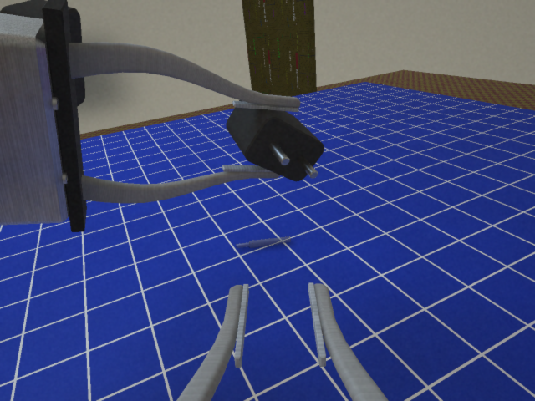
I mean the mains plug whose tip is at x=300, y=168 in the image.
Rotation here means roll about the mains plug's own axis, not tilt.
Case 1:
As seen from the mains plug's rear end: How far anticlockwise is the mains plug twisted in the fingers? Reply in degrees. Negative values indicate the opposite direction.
23
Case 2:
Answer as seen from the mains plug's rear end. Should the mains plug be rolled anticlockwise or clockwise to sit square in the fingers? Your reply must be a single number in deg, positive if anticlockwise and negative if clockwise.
-23
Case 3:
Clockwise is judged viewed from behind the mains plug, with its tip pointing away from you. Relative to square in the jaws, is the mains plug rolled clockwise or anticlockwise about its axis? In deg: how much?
23° anticlockwise
